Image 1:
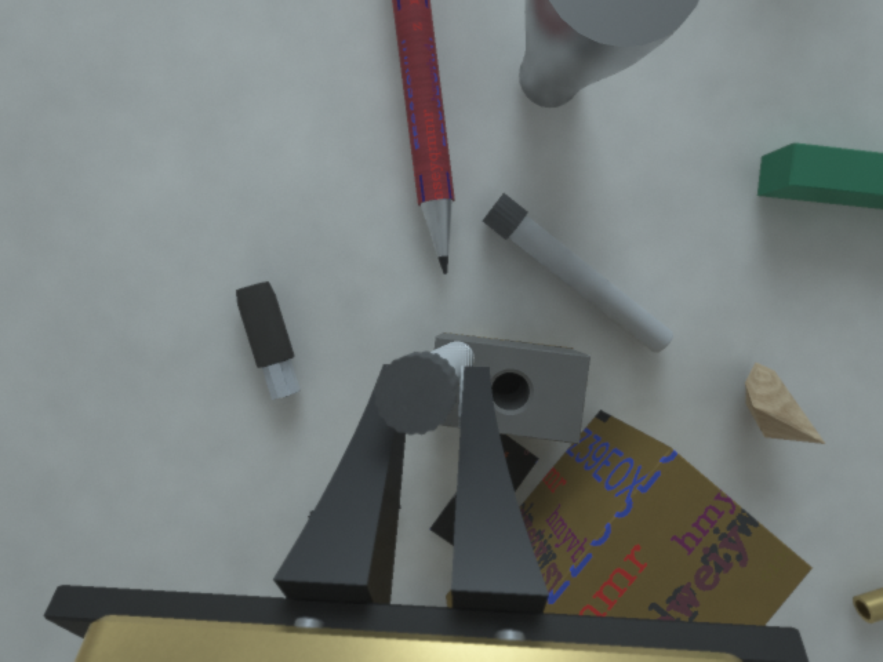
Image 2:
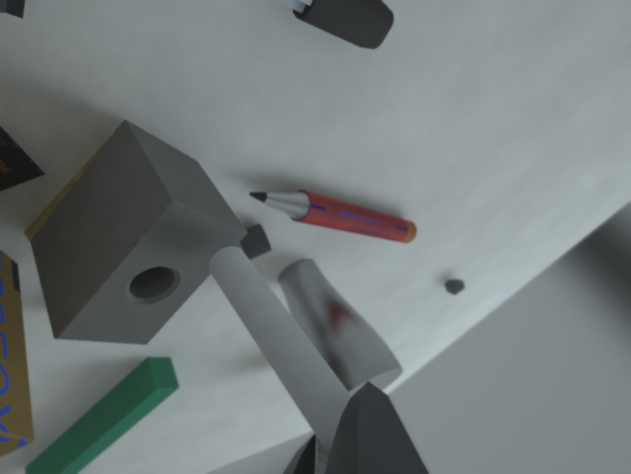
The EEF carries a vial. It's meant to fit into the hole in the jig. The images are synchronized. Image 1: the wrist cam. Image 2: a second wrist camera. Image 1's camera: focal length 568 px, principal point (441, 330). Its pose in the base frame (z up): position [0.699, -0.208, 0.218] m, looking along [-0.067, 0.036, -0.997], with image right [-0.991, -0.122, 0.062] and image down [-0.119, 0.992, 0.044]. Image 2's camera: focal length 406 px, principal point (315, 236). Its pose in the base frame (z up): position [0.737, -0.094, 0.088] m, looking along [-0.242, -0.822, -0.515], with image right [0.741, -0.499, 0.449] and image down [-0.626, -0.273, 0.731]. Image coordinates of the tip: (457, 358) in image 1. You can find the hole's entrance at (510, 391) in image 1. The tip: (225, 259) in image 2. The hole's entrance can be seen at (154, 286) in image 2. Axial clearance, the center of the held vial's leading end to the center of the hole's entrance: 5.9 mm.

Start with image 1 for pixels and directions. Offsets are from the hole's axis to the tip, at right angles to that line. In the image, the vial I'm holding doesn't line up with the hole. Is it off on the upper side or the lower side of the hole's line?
upper

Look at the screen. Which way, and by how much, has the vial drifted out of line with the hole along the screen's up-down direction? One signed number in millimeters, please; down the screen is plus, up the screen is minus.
-13 mm

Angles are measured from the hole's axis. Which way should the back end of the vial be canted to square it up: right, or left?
It should be canted right.

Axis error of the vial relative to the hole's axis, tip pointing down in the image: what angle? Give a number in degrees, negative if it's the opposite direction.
+0.2

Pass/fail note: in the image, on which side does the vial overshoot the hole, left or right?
Left

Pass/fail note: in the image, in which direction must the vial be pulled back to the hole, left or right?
Right
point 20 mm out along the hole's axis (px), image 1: (513, 399)
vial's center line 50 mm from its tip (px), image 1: (442, 371)
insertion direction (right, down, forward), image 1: [0.07, -0.03, 1.00]
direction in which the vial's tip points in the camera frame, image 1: [0.11, -0.02, 0.99]
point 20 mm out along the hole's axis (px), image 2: (175, 333)
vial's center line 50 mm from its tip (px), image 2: (310, 382)
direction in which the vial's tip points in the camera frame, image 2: [-0.57, -0.61, 0.55]
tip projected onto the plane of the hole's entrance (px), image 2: (217, 247)
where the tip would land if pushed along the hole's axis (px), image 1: (458, 357)

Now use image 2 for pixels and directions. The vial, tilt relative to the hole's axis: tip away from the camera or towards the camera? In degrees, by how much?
away, 1.5°

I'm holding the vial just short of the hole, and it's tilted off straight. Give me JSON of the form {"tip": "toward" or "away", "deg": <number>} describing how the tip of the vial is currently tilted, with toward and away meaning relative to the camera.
{"tip": "away", "deg": 1.5}
